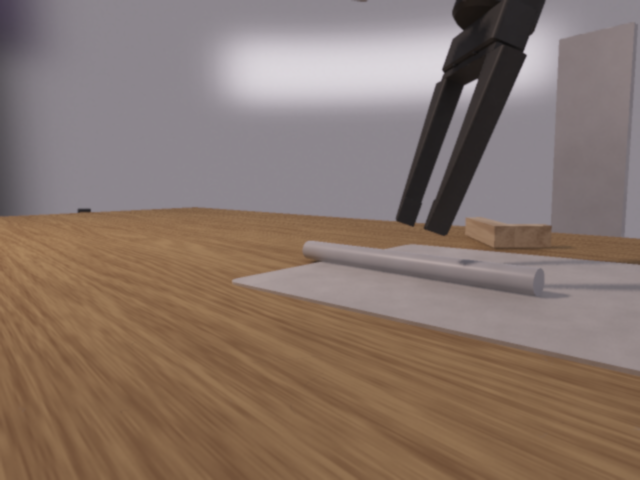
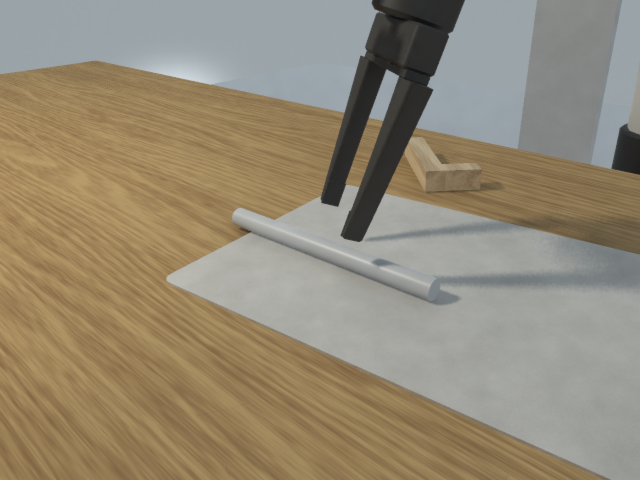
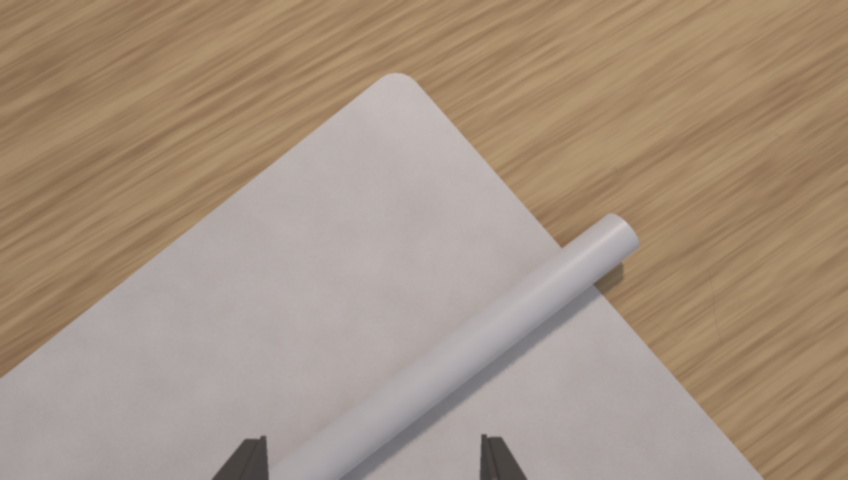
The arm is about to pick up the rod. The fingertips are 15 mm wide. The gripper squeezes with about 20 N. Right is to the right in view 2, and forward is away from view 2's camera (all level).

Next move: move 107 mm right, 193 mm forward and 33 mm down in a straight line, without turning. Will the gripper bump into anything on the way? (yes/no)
yes
